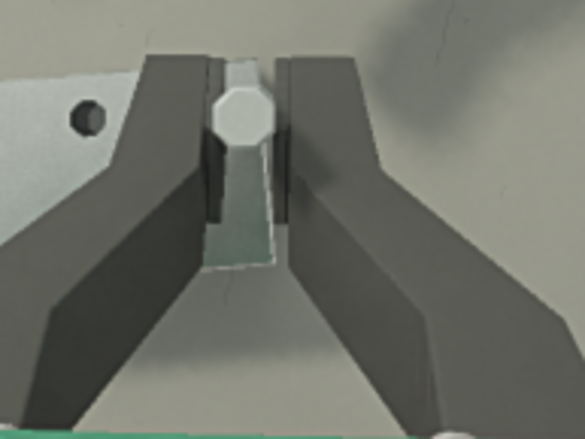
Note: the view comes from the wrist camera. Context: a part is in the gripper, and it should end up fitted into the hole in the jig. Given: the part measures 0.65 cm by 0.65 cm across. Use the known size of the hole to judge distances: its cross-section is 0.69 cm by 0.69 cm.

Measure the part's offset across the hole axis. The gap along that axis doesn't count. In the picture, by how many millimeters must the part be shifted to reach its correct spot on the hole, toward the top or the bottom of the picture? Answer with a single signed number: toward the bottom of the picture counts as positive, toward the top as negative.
+2 mm
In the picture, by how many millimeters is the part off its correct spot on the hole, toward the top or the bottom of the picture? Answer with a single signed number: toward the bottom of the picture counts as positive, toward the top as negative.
-2 mm
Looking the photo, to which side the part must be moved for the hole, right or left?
Left
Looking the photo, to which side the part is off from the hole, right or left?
Right
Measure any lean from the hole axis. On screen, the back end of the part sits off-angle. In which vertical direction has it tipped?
Down
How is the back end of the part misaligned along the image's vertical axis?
Tilted down
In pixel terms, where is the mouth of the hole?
[88, 118]
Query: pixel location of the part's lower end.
[253, 103]
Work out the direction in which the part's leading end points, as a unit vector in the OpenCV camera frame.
[0.02, 0.05, 1.00]
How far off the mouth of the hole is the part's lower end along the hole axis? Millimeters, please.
Hard to tell when looking along the axis: about 3 to 27 mm. A look from the side would settle it.
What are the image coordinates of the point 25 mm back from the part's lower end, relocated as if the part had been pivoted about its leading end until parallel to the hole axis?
[250, 98]
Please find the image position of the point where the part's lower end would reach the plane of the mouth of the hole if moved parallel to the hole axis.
[255, 106]
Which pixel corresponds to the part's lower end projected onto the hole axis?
[68, 116]
